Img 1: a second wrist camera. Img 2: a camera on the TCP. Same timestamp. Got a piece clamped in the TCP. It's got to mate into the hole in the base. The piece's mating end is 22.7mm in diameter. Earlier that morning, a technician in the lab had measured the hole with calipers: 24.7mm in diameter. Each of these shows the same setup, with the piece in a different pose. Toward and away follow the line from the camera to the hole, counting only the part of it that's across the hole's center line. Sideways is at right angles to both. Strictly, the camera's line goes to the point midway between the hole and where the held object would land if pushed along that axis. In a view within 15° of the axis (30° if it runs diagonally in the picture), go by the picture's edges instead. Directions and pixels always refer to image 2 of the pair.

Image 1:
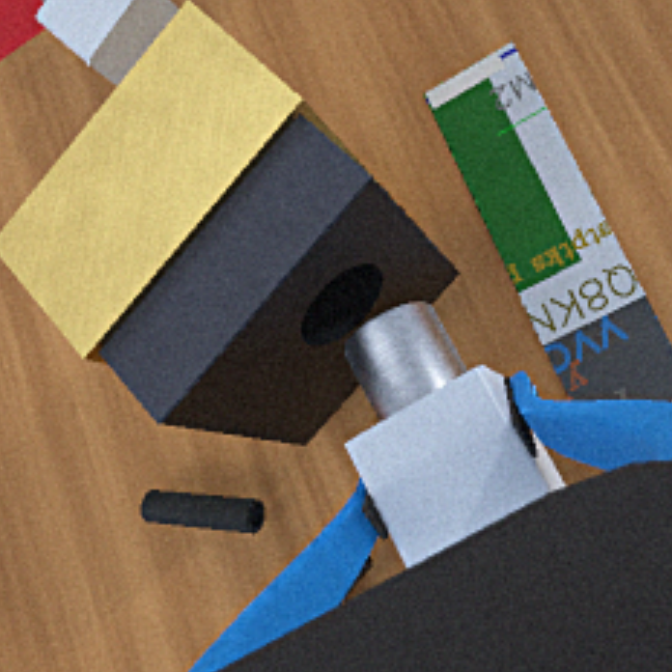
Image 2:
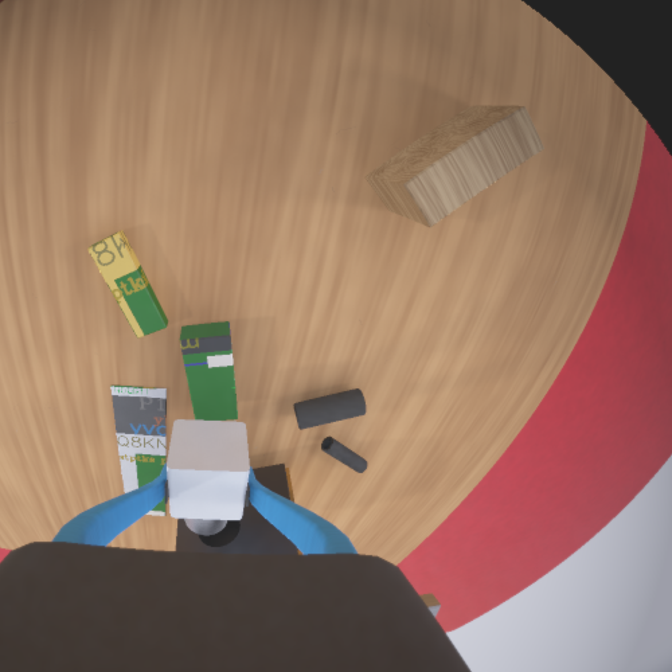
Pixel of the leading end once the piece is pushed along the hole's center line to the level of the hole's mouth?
[212, 530]
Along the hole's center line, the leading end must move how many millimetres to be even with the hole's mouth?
13 mm

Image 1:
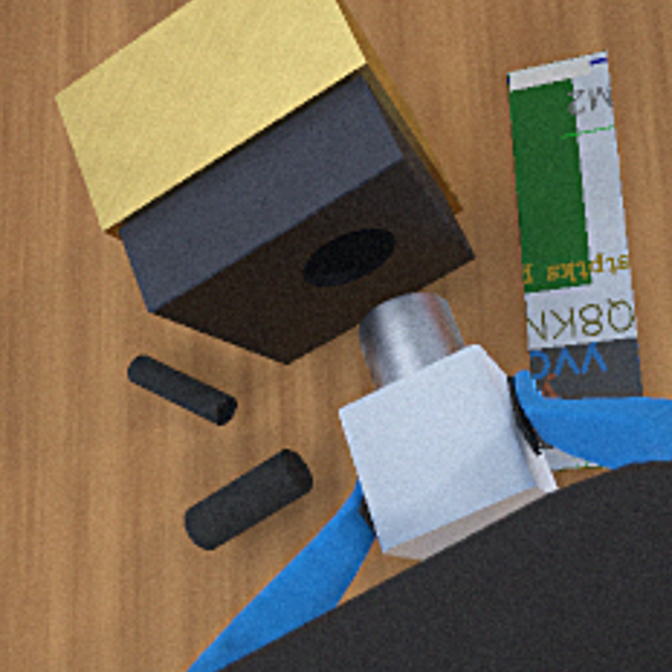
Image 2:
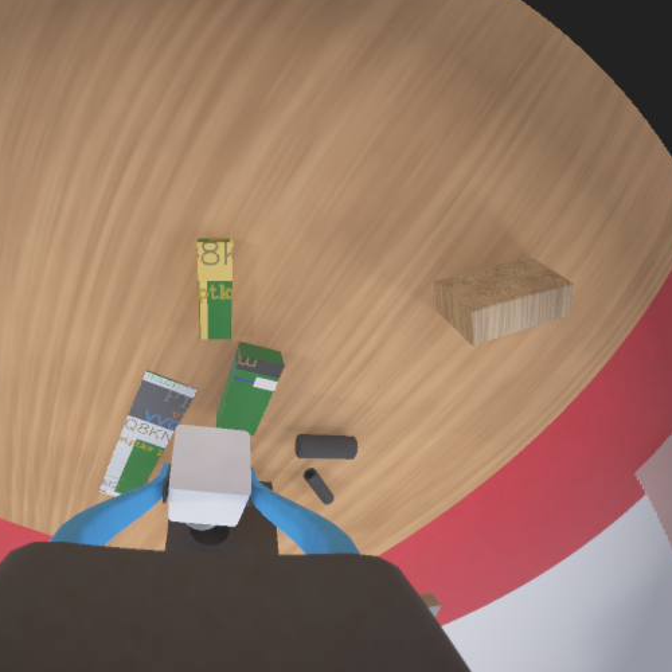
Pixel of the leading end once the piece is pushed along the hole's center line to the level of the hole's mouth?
[199, 531]
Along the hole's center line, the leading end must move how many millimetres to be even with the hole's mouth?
22 mm
